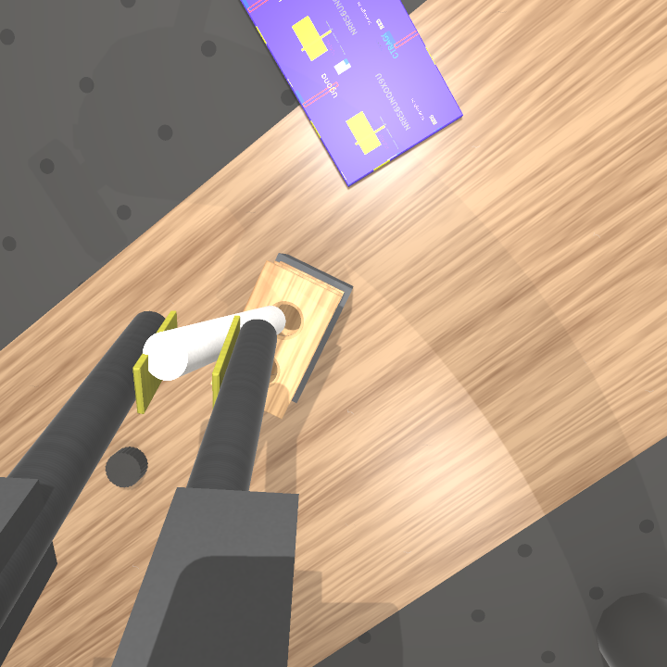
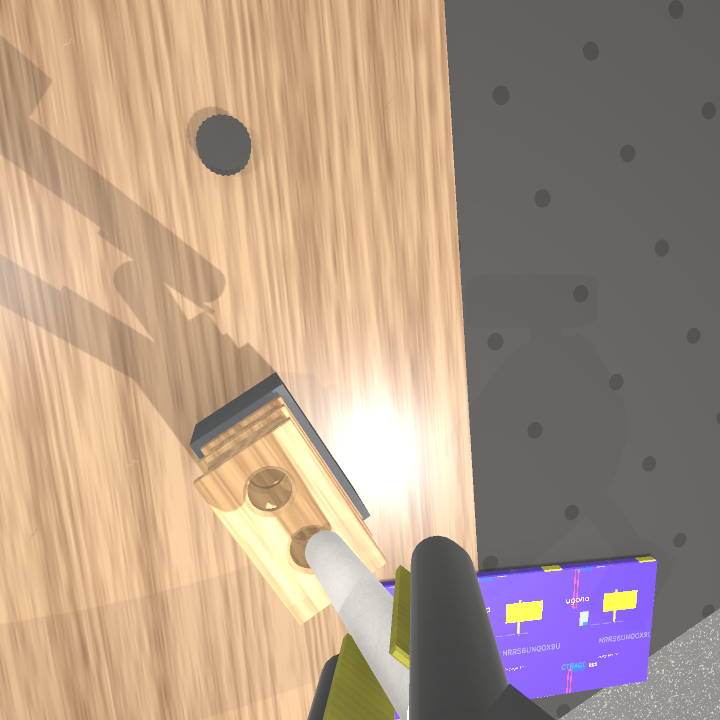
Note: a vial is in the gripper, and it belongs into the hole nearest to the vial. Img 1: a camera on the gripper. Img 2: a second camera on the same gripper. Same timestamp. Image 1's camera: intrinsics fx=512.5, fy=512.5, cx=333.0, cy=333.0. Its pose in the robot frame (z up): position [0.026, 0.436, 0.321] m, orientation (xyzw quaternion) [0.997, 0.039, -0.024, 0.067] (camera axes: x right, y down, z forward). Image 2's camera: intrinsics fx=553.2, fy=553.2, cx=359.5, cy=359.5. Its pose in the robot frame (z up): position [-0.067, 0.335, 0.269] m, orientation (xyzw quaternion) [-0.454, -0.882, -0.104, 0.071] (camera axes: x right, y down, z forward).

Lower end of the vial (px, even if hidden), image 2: (324, 550)
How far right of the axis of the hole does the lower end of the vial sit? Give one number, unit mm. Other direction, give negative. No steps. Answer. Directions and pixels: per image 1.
-4.6
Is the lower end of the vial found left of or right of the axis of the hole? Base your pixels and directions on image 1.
Left
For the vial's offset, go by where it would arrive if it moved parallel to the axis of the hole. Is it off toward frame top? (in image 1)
Yes
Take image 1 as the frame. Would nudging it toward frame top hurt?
Yes
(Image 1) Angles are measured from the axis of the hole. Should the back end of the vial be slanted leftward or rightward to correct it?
It should be slanted rightward.
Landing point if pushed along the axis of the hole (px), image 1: (274, 318)
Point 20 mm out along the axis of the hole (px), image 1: (277, 325)
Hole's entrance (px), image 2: (311, 549)
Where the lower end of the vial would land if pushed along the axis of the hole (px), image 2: (320, 539)
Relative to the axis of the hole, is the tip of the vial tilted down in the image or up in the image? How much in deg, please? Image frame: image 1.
0°
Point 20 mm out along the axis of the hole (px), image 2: (320, 578)
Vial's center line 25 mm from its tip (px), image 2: (343, 576)
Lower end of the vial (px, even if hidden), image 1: (271, 320)
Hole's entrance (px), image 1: (284, 320)
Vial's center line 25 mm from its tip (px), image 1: (252, 327)
